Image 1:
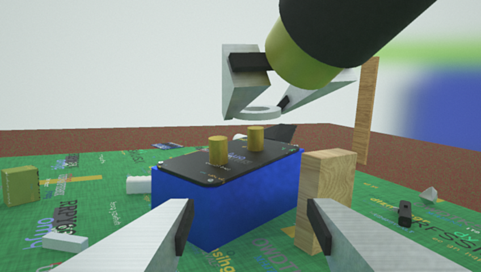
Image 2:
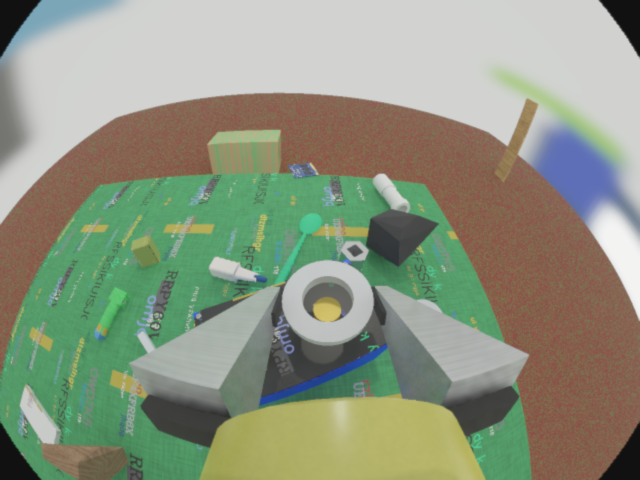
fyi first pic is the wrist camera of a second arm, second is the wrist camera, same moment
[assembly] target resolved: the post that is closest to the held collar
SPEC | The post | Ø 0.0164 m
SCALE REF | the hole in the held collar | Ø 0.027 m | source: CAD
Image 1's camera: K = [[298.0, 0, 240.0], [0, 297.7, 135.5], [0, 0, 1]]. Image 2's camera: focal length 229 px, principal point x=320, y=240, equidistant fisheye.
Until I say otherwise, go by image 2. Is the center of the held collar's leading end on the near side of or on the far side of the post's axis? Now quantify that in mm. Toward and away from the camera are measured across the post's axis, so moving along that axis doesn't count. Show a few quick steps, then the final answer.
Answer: Image 2: leading end at x=327, y=303, post at x=327, y=309
Image 1: leading end at x=256, y=115, post at x=255, y=127
Let g be the gap along the axis, d the offset away from image 2's camera, and s the offset to the right in image 2
s ≈ 0.0 mm
In image 2 it looks 3.2 mm out along the axis: 0.4 g + 0.91 d = 3.2
In image 1 it looks 11.8 mm out along the axis: 0.98 g + 0.2 d + 0.08 s = 11.8
Solving: g = 12.4 mm, d = -2.0 mm
Final answer: 2.0 mm to the near side
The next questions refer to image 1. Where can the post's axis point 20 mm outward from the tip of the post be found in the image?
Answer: x=255, y=107
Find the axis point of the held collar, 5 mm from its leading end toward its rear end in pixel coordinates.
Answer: x=256, y=110
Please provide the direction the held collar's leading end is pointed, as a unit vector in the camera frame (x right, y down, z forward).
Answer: [0.02, 0.97, 0.26]
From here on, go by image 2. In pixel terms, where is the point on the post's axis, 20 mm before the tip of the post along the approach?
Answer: x=328, y=293
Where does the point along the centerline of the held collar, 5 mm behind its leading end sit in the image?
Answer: x=327, y=299
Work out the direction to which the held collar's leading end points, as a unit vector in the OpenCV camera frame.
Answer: [0.02, 0.65, 0.76]
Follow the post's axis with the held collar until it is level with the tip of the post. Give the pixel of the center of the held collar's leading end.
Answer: x=327, y=312
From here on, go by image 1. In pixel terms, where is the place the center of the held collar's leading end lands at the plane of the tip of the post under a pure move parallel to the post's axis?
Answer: x=256, y=128
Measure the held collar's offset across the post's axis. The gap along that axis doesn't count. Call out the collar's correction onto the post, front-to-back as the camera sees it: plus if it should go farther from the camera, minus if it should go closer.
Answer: +1.9 mm
